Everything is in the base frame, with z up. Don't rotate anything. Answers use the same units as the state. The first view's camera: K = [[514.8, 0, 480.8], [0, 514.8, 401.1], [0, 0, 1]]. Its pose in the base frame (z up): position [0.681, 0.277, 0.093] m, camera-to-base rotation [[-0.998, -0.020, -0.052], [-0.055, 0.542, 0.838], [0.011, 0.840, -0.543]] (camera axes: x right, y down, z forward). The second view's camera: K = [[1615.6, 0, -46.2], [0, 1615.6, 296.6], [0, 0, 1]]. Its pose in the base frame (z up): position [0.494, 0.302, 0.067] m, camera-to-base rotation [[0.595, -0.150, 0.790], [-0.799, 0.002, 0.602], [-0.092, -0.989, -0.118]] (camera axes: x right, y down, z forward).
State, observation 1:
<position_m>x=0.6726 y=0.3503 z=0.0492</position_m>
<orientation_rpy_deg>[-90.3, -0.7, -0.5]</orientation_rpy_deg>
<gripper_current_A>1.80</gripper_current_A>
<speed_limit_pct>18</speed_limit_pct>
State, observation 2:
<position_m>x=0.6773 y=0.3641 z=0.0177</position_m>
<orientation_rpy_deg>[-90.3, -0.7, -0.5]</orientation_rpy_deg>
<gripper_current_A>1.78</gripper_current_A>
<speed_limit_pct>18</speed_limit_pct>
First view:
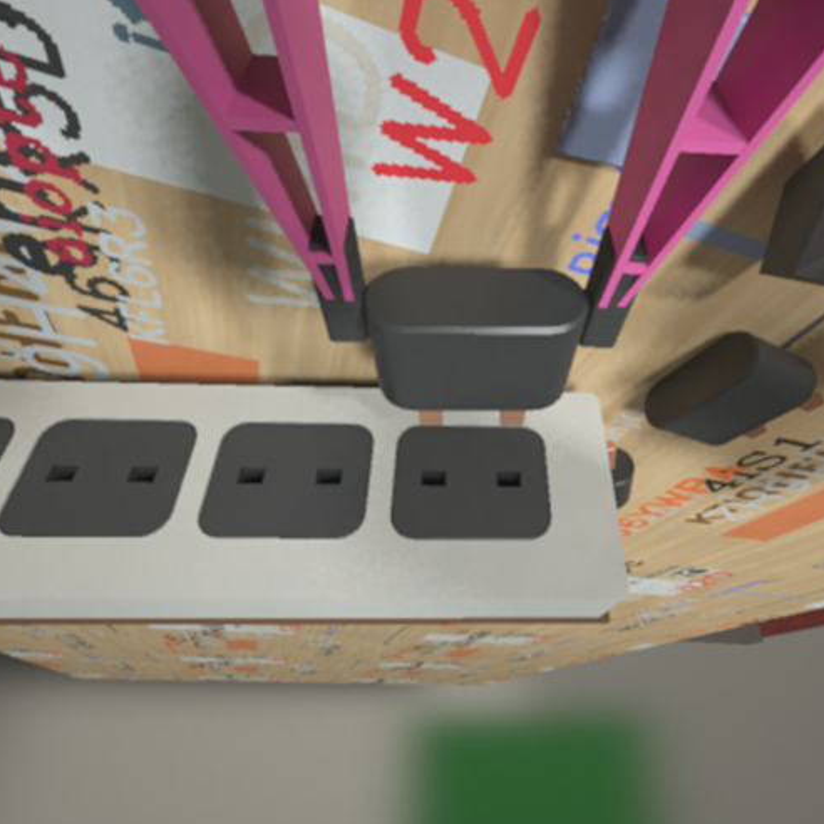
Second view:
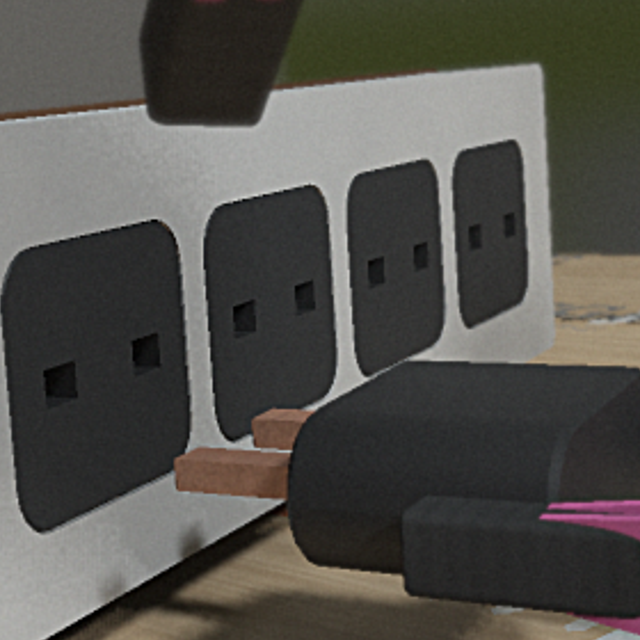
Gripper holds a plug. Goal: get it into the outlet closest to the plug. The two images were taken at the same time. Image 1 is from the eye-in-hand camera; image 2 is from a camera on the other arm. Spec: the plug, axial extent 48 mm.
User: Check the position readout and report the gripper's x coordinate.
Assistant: 0.6773 m
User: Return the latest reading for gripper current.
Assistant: 1.78 A
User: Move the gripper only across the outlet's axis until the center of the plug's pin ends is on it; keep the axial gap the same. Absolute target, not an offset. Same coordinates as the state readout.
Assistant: x=0.6767 y=0.3641 z=0.0277
